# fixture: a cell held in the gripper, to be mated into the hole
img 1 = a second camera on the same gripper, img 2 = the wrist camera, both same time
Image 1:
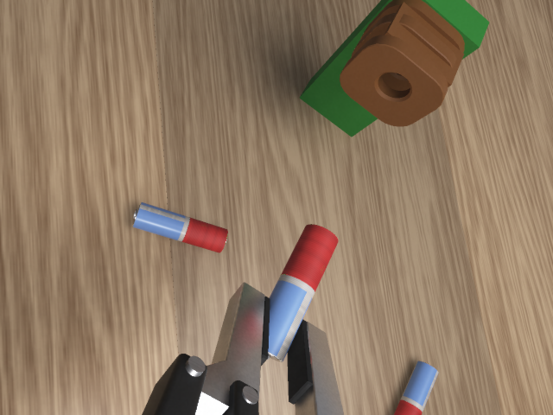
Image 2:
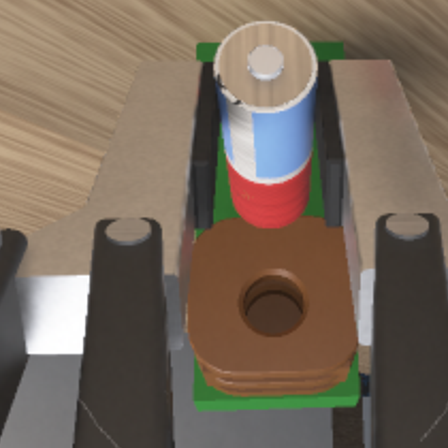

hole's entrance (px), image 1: [393, 87]
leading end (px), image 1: [321, 233]
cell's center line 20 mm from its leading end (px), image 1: [300, 277]
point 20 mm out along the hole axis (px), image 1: [377, 118]
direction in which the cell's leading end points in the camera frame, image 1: [0.44, -0.81, 0.38]
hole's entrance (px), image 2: [273, 302]
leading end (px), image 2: [270, 192]
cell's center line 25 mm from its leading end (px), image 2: [268, 137]
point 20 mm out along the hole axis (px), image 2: [273, 281]
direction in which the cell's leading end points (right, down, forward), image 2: [-0.05, 0.35, 0.94]
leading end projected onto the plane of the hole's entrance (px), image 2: [273, 304]
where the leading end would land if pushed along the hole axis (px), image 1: [393, 87]

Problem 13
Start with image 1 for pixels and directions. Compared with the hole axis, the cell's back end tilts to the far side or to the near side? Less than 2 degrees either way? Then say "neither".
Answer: neither

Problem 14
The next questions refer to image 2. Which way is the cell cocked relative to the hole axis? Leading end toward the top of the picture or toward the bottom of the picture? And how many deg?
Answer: 0 degrees
